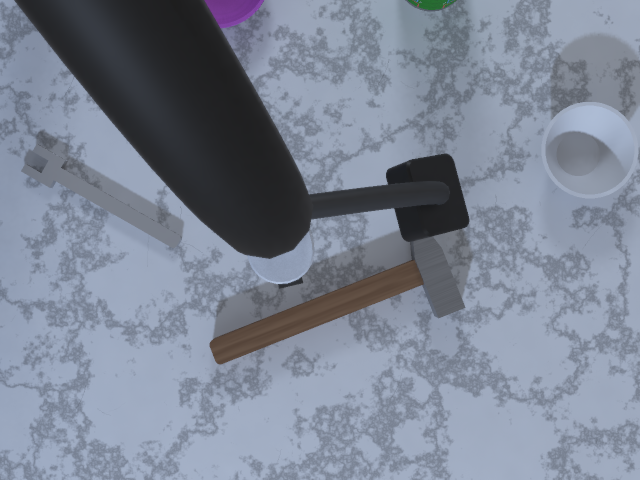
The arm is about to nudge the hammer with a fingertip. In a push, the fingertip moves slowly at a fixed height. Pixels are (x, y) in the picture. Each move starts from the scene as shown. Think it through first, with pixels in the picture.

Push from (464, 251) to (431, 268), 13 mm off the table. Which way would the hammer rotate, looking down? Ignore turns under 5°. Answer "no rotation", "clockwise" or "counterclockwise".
Center of mass: (419, 275)
Looking along the push, its line passes 1 mm right of the center of mass.
That leaves almost no lever to turn it.
Answer: no rotation

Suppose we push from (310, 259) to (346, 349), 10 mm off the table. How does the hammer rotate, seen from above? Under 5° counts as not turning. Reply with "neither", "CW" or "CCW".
Center of mass: (419, 275)
Looking along the push, its line passes 87 mm right of the center of mass.
Pushing on the right turns it counterclockwise.
Answer: CCW

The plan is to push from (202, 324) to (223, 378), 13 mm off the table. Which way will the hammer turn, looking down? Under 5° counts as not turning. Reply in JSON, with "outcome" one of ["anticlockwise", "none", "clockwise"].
Center of mass: (419, 275)
Looking along the push, its line passes 200 mm right of the center of mass.
Pushing on the right turns it counterclockwise.
Answer: {"outcome": "anticlockwise"}

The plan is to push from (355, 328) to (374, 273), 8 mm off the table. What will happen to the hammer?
Center of mass: (419, 275)
Looking along the push, its line passes 38 mm left of the center of mass.
Pushing on the left turns it clockwise.
Answer: It slides, and turns clockwise by about 30° (seen from above).

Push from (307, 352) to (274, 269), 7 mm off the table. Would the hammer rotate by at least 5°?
Center of mass: (419, 275)
Looking along the push, its line passes 121 mm left of the center of mass.
Pushing on the left turns it clockwise.
Answer: Yes.

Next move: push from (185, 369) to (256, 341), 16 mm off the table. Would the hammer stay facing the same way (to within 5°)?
Center of mass: (419, 275)
Looking along the push, its line passes 1 mm right of the center of mass.
That leaves almost no lever to turn it.
Answer: Yes.
